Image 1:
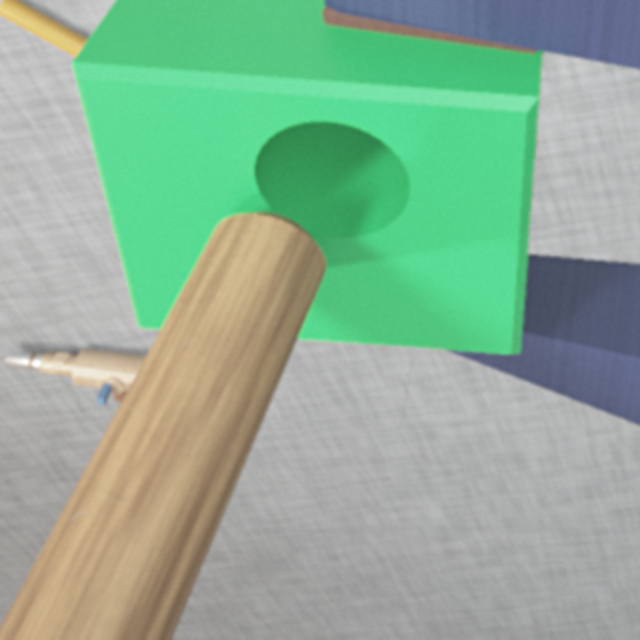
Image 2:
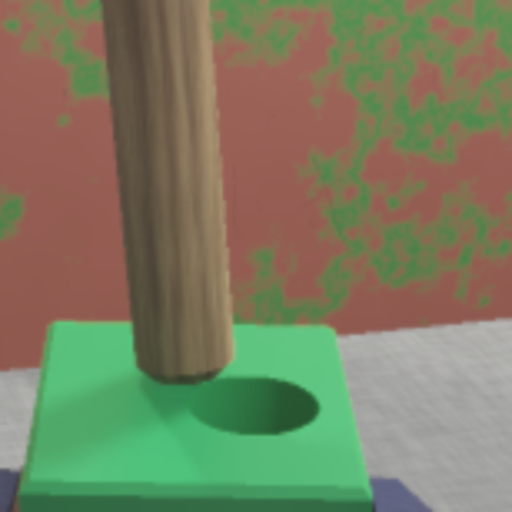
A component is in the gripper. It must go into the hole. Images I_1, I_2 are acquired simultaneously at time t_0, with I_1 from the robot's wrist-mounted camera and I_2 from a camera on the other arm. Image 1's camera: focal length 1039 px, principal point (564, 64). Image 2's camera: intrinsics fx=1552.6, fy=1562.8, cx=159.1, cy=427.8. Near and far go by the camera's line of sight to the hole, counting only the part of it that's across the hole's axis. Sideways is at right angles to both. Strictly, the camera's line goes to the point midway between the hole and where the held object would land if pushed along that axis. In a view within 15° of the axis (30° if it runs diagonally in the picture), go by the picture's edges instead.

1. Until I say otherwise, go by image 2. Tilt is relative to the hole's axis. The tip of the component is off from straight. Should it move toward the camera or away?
away

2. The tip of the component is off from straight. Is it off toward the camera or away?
toward

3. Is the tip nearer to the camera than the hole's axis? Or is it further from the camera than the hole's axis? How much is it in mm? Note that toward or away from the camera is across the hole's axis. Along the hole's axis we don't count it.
5.2 mm further

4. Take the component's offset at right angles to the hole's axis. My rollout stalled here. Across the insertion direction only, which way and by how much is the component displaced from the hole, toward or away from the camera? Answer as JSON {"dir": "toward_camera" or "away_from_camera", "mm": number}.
{"dir": "away_from_camera", "mm": 5.2}

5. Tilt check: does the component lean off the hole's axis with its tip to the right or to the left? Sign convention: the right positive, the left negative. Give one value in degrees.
6

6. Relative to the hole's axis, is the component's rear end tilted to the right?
No
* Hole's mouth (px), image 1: (332, 181)
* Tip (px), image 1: (276, 239)
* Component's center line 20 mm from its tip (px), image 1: (182, 436)
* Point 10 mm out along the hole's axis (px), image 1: (306, 264)
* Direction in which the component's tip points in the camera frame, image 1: [0.16, -0.65, 0.74]
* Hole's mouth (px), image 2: (253, 404)
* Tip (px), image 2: (185, 374)
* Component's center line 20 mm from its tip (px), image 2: (170, 189)
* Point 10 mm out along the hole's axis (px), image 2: (257, 315)
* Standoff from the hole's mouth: 0.8 mm
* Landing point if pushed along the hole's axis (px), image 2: (185, 380)
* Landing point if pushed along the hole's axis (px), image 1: (278, 233)

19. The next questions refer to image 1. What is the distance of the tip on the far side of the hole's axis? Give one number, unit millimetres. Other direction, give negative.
8.3
